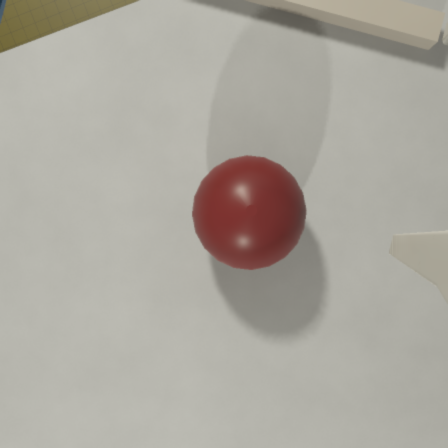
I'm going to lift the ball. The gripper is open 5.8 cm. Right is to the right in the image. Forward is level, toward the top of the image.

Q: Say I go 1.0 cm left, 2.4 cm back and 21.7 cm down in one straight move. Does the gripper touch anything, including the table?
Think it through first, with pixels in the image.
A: Path of the gripper's tip: (431, 142) to (306, 230)
Height above the table: 23.7 cm to 2.0 cm
Nothing is in the way.
Answer: No.
